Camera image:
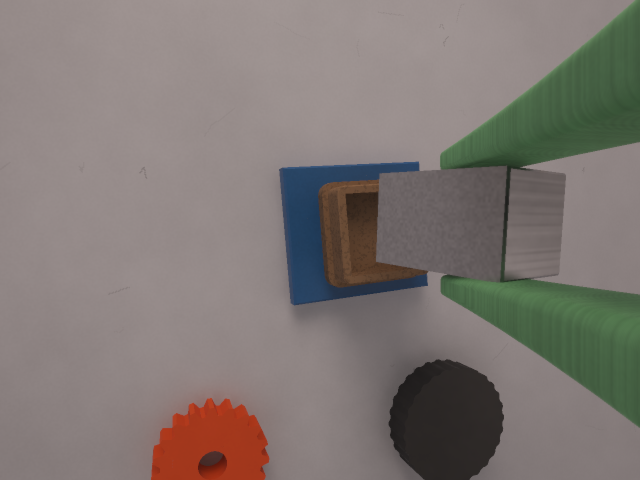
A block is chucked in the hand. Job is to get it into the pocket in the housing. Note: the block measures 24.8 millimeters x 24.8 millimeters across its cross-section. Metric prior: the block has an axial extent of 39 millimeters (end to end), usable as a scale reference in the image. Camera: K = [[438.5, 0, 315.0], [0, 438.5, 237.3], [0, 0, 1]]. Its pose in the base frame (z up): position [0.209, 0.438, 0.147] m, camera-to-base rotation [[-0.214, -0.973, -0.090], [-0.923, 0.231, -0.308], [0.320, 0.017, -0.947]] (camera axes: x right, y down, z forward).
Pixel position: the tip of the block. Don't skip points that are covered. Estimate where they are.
[406, 218]
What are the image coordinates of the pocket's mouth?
[385, 231]
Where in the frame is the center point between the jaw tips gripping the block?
[467, 223]
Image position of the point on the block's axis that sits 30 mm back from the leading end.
[499, 223]
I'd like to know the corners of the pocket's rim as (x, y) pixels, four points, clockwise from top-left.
[345, 193], [418, 188], [423, 267], [351, 276]
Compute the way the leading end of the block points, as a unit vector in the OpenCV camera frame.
[-0.58, -0.08, 0.81]
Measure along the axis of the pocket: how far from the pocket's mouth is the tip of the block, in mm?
12.5 mm
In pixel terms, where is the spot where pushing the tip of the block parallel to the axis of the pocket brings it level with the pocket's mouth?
[386, 219]
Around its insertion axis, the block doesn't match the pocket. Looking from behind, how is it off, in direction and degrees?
Clockwise by 5°
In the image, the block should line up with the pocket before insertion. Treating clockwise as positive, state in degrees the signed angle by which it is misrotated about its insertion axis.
+5°
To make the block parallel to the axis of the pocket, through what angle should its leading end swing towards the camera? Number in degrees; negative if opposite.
-17
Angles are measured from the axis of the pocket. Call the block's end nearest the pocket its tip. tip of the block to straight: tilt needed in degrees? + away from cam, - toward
+17°
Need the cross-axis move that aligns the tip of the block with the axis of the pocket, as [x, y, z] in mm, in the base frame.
[-3.9, 1.3, 0.0]
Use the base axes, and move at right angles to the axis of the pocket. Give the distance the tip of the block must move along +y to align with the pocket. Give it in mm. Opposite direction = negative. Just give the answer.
1.3
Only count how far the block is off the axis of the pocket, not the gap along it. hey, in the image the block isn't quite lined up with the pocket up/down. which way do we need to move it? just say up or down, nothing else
down
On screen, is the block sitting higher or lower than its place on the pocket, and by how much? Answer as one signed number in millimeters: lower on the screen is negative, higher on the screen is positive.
+4.1 mm
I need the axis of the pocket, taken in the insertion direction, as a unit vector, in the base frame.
[0.00, 0.00, -1.00]
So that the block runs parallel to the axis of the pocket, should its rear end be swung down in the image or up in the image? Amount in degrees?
up, 4°
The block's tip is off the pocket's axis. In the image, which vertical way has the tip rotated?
Up
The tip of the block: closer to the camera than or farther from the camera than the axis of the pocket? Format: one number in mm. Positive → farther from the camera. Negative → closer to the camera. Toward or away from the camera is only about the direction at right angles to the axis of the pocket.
0.5
